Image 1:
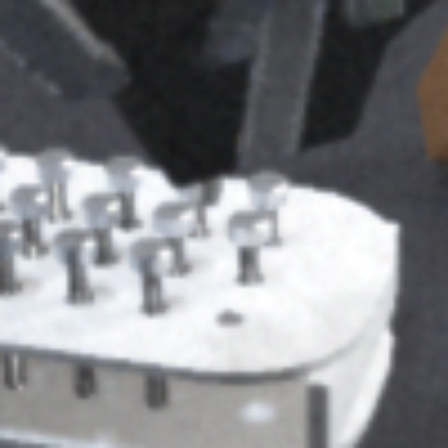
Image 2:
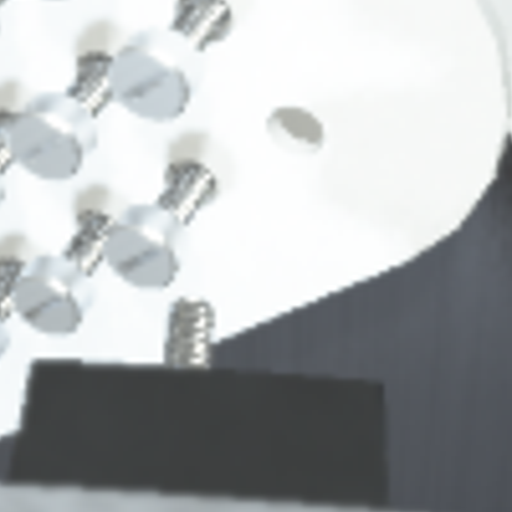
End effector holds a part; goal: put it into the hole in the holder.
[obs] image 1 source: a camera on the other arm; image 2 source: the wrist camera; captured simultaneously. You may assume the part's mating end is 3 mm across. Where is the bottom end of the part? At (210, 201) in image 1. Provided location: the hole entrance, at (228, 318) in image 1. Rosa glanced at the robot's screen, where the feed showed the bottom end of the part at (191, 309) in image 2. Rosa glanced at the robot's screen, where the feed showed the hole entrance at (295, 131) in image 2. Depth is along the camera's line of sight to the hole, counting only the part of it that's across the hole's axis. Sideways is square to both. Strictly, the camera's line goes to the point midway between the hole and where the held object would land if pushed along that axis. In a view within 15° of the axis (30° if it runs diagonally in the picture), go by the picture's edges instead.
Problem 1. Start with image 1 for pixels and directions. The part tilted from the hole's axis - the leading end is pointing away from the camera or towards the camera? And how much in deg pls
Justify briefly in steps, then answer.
If it were straight, the part would be seen about 61° from end-on
It's seen about 44° from end-on
Its rear end leans 61 - 44 = 17° towards the camera, so its leading end points away from the camera
Final answer: away, 17 degrees
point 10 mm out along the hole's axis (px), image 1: (227, 252)
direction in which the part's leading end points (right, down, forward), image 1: [-0.08, 0.58, 0.81]
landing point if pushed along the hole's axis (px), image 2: (291, 156)
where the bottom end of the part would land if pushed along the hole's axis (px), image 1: (213, 322)

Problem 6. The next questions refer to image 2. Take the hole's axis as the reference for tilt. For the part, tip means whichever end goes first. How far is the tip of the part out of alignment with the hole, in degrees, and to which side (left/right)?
19 degrees, left

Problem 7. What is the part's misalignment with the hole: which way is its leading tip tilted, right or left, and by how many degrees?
Left, 19 degrees
